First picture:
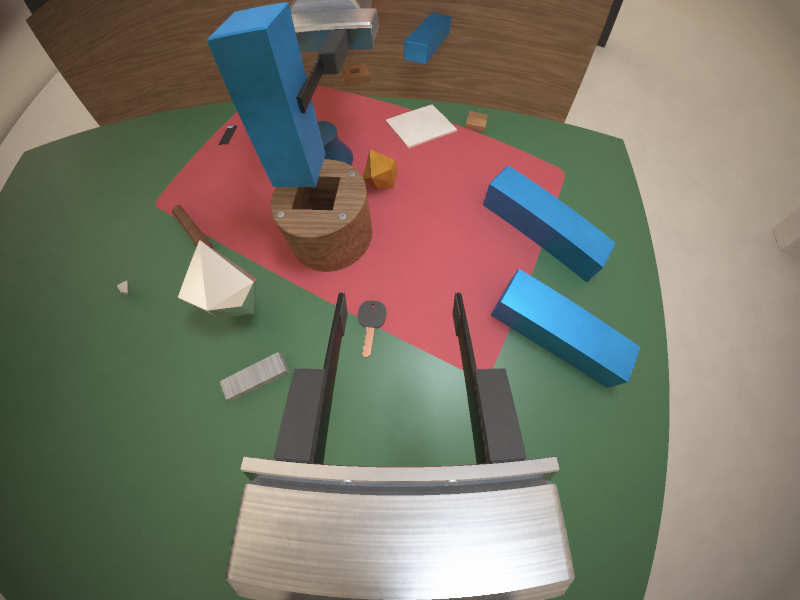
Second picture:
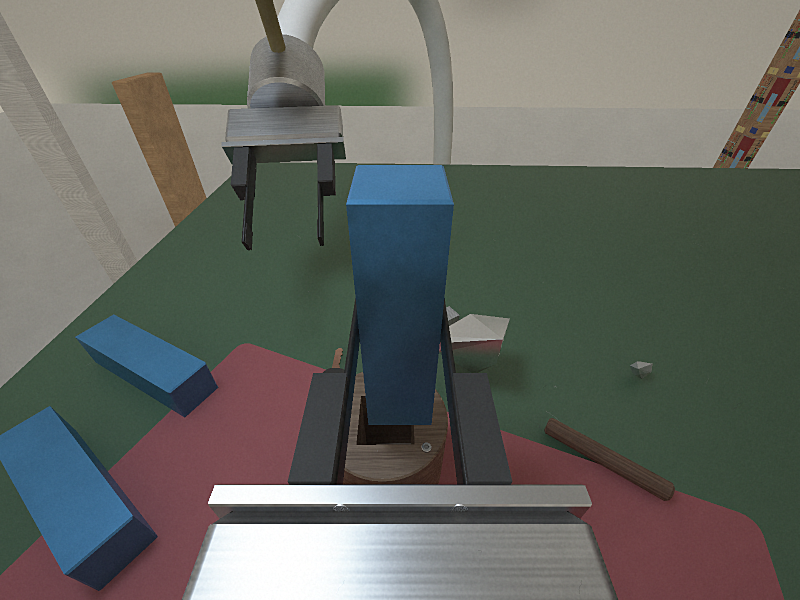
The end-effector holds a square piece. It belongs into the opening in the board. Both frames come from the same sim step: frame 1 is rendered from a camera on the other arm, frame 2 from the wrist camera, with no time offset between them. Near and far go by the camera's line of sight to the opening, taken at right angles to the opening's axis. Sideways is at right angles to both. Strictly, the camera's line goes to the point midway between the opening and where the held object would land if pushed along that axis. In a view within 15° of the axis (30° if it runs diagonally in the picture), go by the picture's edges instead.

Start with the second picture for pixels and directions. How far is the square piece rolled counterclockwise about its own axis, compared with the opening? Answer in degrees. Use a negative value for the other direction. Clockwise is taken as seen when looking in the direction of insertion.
0
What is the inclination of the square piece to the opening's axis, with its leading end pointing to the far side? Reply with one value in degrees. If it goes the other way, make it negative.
0
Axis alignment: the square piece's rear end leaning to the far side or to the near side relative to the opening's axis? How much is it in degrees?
0°
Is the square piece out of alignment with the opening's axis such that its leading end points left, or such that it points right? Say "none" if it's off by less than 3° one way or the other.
none
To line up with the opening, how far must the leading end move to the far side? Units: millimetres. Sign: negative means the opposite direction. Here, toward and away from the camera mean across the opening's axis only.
3
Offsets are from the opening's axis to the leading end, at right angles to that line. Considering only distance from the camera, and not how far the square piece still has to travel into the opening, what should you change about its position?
Move it farther from the camera
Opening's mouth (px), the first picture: (316, 192)
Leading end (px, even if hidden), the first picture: (299, 170)
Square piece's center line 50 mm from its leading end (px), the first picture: (284, 128)
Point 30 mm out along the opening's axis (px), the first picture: (308, 170)
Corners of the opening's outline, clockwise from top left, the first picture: (301, 176), (340, 176), (332, 210), (291, 209)
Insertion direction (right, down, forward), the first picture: [0.01, 0.35, 0.93]
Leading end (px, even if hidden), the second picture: (399, 399)
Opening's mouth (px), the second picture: (386, 418)
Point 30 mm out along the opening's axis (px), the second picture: (385, 392)
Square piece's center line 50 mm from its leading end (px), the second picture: (399, 346)
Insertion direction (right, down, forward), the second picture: [0.00, 0.77, 0.64]
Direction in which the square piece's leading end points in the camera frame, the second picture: [0.00, 0.77, 0.64]
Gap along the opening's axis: 27 mm
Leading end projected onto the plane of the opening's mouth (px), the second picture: (399, 422)
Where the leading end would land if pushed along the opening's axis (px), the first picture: (306, 189)
